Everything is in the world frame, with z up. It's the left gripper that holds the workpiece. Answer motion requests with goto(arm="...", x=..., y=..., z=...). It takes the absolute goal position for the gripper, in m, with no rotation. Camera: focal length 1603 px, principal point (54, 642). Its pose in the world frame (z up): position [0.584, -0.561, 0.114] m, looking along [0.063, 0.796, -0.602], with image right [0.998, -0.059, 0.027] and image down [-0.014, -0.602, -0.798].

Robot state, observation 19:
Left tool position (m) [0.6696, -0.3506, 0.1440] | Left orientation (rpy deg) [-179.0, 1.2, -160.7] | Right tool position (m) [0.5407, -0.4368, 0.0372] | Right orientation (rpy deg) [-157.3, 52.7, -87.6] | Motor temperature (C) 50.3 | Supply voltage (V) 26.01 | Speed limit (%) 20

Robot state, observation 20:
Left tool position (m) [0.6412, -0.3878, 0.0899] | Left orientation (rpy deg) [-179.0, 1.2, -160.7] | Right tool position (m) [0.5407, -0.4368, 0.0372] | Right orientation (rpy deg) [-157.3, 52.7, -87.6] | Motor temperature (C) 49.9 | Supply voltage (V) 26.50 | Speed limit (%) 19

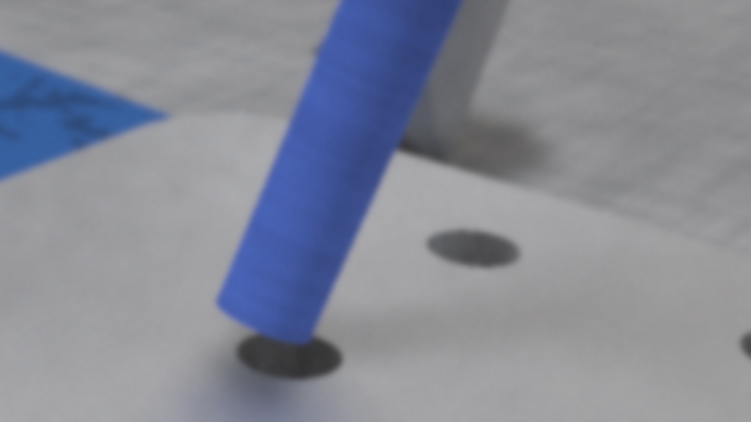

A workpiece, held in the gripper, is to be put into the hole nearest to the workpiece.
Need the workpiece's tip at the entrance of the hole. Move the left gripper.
goto(arm="left", x=0.6442, y=-0.3899, z=0.0865)
